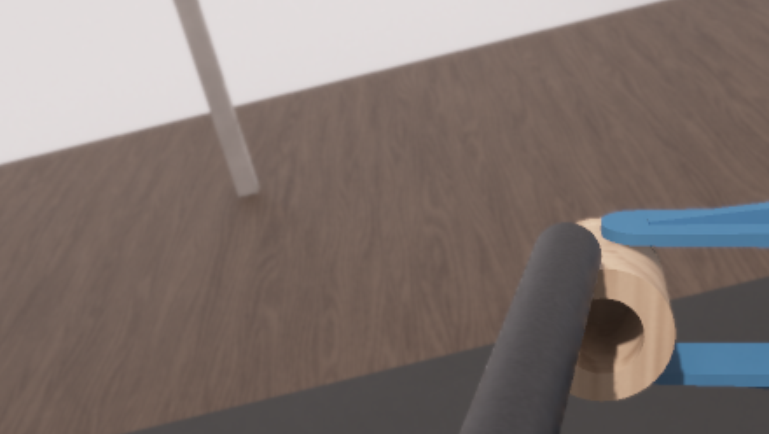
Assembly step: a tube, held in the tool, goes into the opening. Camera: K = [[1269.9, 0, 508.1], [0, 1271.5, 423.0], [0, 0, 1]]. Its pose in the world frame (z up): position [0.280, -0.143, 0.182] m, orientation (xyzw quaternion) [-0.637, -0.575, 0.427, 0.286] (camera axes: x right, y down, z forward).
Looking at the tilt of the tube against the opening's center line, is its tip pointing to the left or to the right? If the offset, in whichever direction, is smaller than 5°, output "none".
Right
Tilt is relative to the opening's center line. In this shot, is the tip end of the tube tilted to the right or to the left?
It's tilted to the right.
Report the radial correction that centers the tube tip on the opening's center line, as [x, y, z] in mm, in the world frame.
[0.7, 3.1, -15.2]
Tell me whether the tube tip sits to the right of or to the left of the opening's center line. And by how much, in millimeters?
Left, 5 mm
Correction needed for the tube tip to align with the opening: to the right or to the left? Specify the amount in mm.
Right, 5 mm
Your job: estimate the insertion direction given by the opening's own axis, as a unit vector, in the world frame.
[-1.00, 0.00, -0.05]
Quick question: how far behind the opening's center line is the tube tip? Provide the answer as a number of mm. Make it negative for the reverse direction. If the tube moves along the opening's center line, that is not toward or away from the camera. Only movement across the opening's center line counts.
-15
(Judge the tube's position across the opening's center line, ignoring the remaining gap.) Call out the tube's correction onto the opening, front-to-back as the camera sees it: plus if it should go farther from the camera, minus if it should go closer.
+15 mm
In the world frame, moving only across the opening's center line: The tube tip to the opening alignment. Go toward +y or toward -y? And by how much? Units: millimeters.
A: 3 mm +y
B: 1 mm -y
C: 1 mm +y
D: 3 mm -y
A
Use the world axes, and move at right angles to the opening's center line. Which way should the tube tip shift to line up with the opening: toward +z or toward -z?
-z
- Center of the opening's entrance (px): [603, 336]
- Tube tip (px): [567, 255]
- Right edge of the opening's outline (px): [644, 334]
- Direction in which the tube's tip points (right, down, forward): [0.15, -0.44, 0.88]
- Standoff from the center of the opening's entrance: 1 mm
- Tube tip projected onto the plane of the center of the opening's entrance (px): [567, 254]
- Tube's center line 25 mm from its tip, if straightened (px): [568, 313]
